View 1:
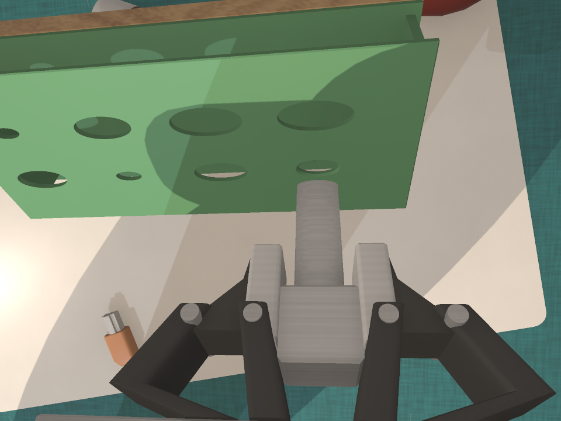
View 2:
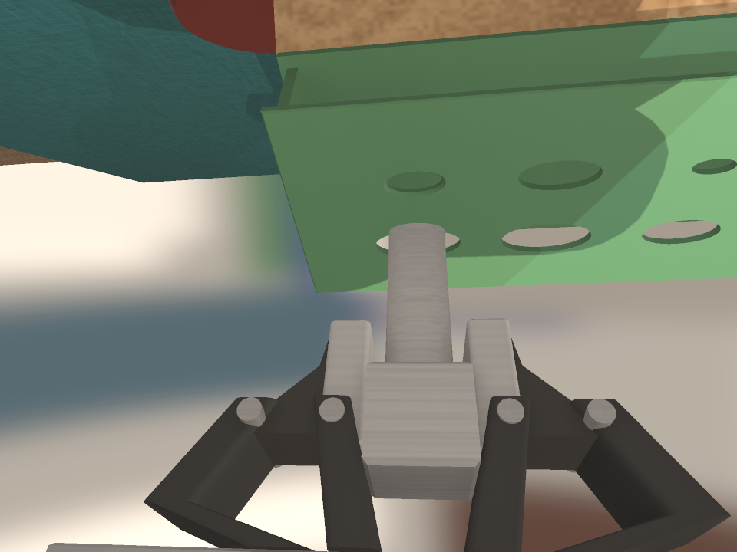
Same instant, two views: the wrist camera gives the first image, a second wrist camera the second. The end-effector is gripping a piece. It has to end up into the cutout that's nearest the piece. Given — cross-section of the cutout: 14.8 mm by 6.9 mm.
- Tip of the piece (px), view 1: (317, 185)
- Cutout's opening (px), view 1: (317, 168)
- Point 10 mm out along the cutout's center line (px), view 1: (318, 188)
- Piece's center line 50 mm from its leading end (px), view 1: (319, 325)
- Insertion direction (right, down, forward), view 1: [0.05, -0.76, 0.65]
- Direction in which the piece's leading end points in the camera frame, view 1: [0.05, -0.77, 0.64]
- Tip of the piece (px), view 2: (416, 230)
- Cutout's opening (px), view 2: (414, 184)
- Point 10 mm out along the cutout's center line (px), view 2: (415, 210)
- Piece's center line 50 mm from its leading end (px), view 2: (420, 416)
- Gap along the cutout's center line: 12.7 mm
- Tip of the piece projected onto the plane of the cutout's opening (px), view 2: (415, 196)
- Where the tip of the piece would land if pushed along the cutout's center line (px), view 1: (317, 159)
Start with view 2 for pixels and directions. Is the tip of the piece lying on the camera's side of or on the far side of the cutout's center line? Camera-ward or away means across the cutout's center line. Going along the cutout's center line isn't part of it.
Far side
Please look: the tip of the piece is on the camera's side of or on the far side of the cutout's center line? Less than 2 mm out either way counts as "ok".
Far side
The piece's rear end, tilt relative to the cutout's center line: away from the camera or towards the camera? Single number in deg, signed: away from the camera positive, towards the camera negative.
-0.7
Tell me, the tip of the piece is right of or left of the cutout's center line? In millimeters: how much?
Right, 0.2 mm
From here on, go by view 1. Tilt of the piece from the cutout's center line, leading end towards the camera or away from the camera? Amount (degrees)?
Towards, 0.7°
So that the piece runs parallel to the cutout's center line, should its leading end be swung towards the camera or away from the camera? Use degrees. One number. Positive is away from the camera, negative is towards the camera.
0.7
